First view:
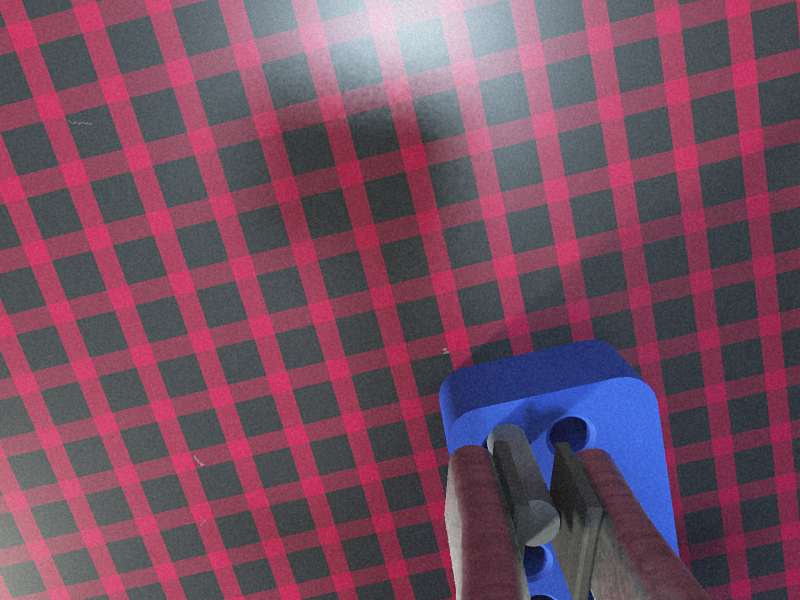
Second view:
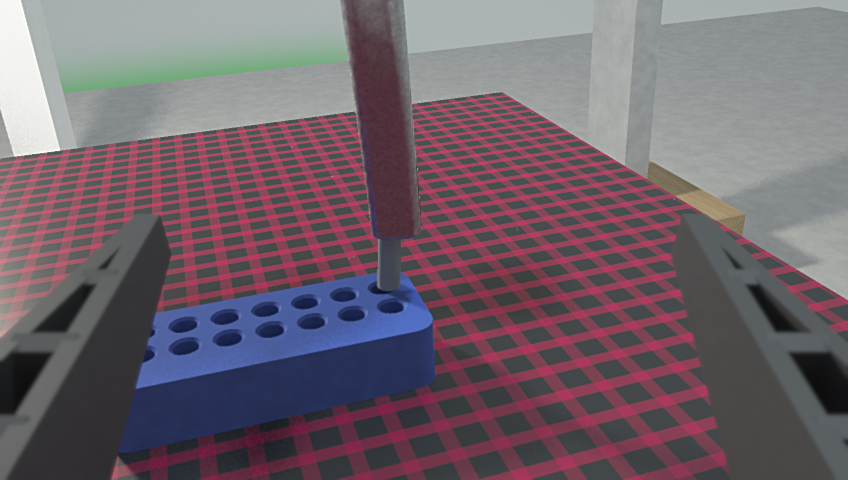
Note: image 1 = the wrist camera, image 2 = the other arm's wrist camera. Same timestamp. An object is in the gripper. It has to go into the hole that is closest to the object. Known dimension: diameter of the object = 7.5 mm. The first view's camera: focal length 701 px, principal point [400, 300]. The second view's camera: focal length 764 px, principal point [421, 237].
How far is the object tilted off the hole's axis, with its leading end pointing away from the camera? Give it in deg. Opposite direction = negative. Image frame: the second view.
-1.8
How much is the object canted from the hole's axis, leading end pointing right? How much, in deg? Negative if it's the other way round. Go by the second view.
-4.6
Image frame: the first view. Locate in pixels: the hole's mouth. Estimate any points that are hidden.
[505, 451]
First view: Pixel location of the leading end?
[507, 441]
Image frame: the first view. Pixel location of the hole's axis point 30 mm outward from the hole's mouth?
[538, 549]
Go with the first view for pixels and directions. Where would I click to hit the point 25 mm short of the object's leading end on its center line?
[529, 507]
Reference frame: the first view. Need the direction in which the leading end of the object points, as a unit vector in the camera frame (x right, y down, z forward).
[0.01, -0.20, 0.98]
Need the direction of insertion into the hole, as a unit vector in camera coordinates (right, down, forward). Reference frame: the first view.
[-0.02, -0.28, 0.96]
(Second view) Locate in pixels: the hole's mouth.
[382, 287]
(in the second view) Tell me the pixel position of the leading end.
[388, 285]
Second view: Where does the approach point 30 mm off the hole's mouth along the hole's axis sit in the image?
[375, 204]
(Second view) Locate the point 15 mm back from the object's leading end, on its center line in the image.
[389, 244]
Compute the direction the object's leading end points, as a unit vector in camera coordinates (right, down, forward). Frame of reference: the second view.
[-0.03, 0.92, 0.40]
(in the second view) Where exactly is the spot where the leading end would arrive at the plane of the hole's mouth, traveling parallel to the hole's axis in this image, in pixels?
[389, 286]
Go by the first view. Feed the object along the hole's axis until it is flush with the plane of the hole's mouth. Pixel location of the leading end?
[506, 440]
